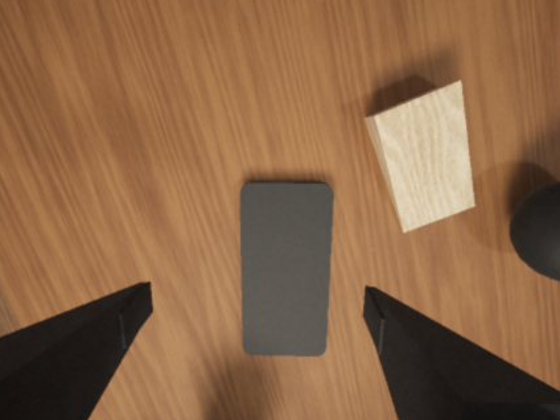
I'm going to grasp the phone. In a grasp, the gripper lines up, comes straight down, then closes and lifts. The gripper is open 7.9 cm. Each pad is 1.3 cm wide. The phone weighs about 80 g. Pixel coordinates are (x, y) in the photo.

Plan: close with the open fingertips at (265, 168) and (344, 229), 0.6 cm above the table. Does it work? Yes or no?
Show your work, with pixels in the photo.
Way in: clear.
The fingers overlap it by 0.3 cm from their tips.
They meet a corner or a slope.
That's too steep for friction to hold.
Answer: No
